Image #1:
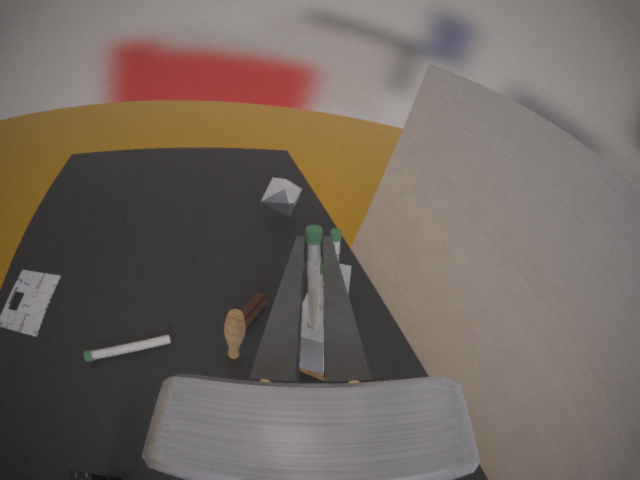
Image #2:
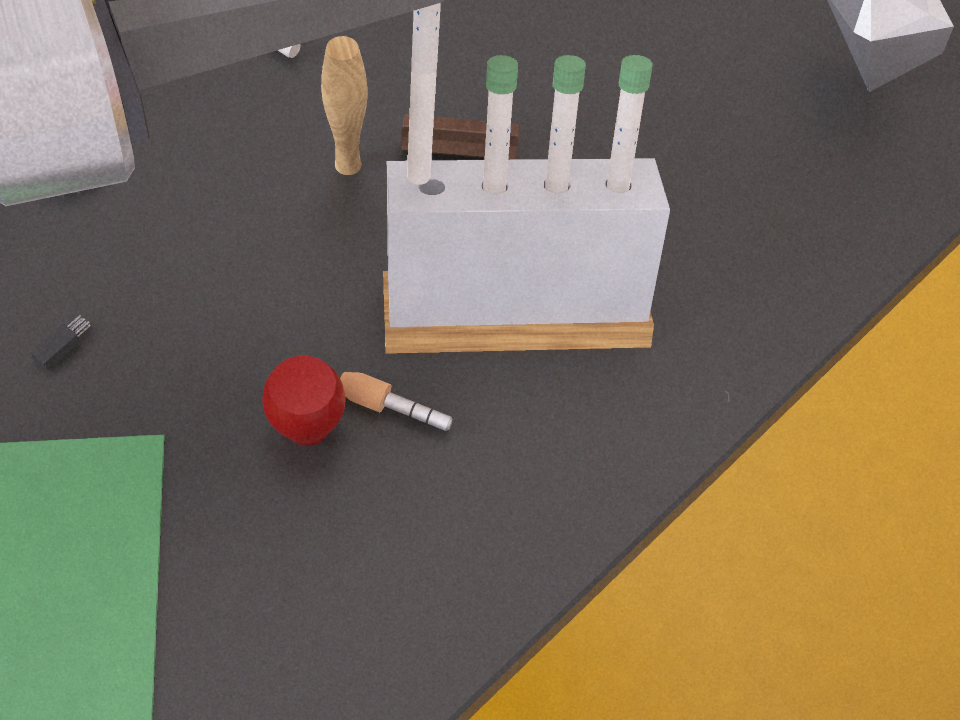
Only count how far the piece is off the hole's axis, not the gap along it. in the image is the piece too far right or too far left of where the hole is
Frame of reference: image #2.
too far left

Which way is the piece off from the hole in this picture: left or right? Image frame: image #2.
left

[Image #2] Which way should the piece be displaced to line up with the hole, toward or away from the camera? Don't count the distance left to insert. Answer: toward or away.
away

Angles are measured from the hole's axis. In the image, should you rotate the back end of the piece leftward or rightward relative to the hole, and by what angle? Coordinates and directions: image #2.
Leftward, 2°

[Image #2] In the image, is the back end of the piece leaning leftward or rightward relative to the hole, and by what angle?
Rightward, 2°
